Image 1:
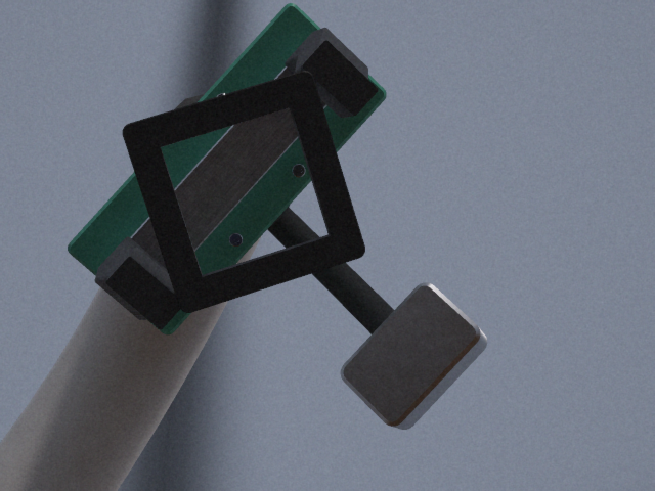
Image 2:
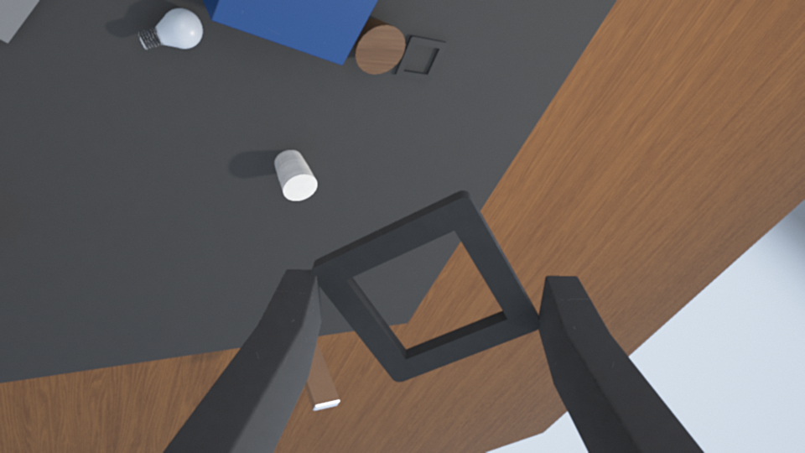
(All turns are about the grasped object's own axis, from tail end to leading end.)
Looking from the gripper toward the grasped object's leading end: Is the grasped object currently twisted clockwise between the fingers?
No

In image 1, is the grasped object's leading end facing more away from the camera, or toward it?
Toward

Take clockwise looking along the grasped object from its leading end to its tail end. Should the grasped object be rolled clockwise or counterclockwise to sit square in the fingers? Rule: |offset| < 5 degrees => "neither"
Counterclockwise
